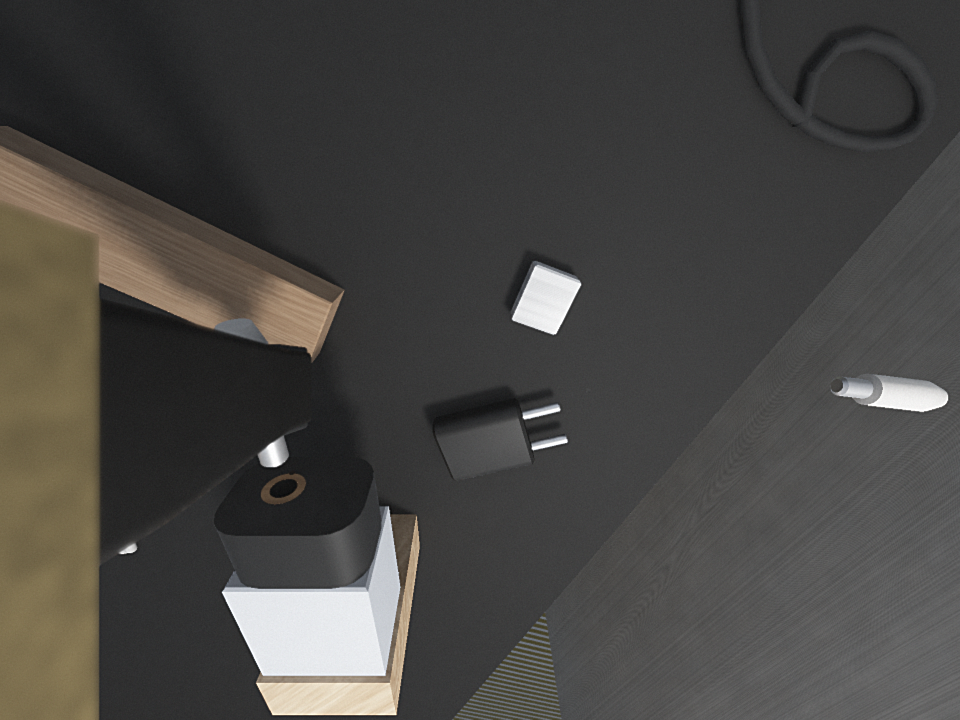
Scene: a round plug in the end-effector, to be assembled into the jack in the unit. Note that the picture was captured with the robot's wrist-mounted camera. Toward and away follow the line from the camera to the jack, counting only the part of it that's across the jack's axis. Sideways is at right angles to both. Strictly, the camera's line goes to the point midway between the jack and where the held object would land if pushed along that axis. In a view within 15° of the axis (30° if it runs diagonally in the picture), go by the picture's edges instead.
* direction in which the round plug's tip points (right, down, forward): [0.00, 0.88, 0.48]
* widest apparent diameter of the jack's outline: 30 px
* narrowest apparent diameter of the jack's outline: 17 px
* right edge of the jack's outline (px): [297, 483]
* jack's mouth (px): [283, 488]
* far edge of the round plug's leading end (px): [274, 455]

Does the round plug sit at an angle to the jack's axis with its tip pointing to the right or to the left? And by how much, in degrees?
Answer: 0 degrees
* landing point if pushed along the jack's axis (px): [283, 486]
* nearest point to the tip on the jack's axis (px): [275, 462]
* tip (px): [275, 460]
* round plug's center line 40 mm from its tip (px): [241, 351]
